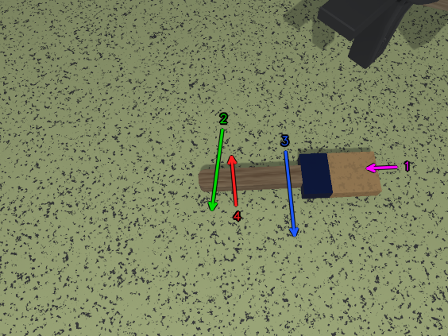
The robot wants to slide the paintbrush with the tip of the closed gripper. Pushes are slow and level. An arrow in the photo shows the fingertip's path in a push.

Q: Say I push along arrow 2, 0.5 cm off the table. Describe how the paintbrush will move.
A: It slides, and turns counterclockwise by about 25° (seen from above).

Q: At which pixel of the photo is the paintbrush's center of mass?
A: (302, 176)

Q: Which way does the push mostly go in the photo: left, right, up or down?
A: down

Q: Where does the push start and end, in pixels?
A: From (222, 129) to (211, 209)
